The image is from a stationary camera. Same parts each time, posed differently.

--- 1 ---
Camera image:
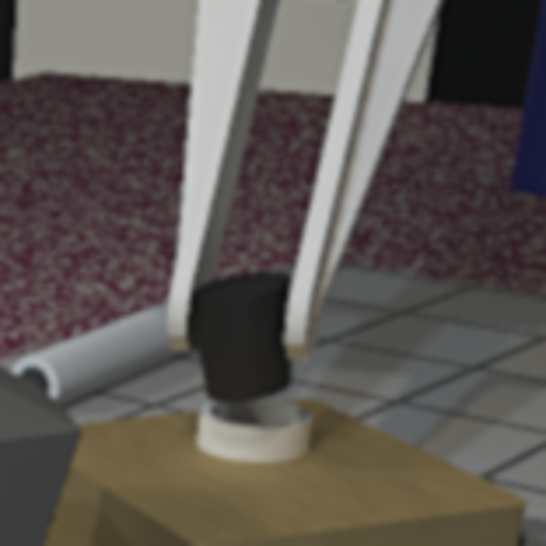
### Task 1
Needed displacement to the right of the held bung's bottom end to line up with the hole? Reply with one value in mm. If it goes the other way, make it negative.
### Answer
2.7

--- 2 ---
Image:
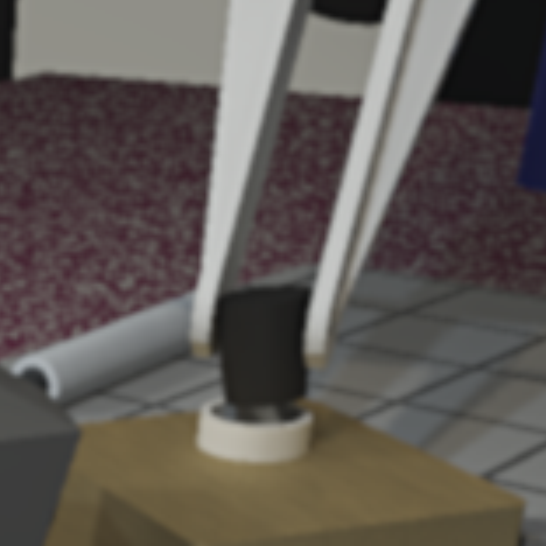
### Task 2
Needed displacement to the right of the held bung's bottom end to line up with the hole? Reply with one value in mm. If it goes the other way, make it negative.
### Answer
-1.8

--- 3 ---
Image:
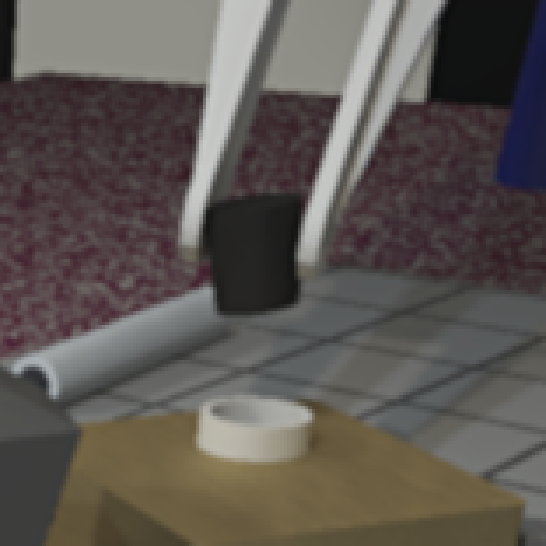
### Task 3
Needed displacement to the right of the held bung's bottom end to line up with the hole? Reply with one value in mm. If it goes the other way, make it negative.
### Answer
3.1

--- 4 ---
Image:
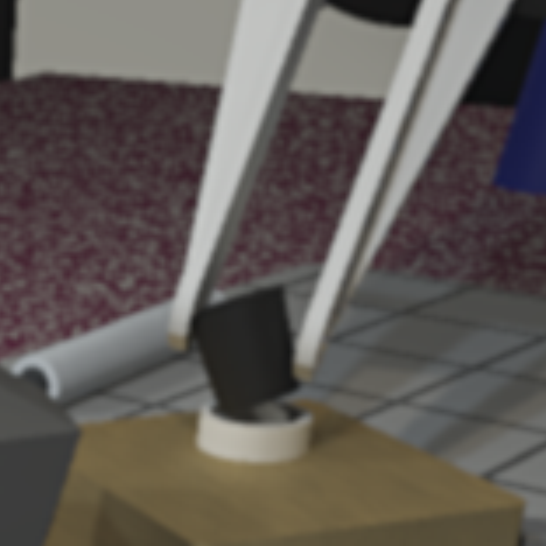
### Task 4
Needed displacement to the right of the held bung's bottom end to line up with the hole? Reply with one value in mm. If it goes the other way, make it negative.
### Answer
-0.3

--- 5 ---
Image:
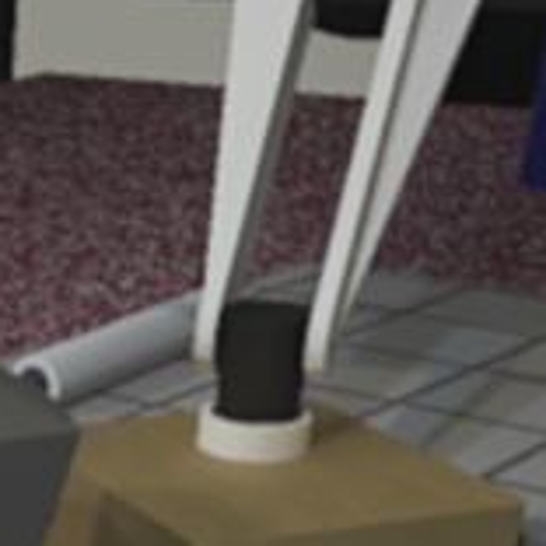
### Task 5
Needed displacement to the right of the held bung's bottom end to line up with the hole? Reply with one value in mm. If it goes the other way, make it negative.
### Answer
0.0

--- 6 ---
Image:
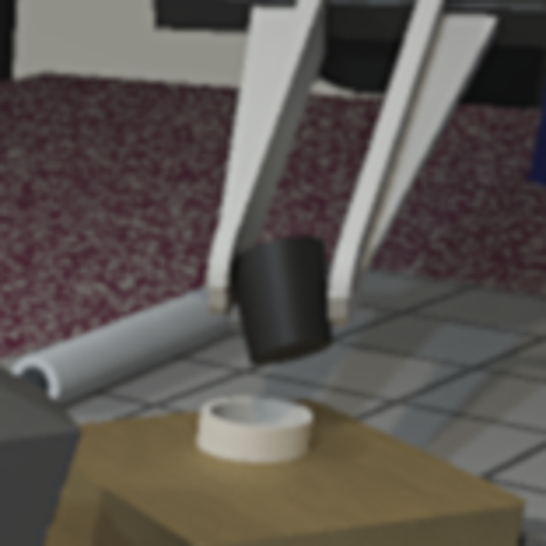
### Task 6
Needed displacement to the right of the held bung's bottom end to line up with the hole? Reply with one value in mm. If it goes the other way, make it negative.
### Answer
-6.6
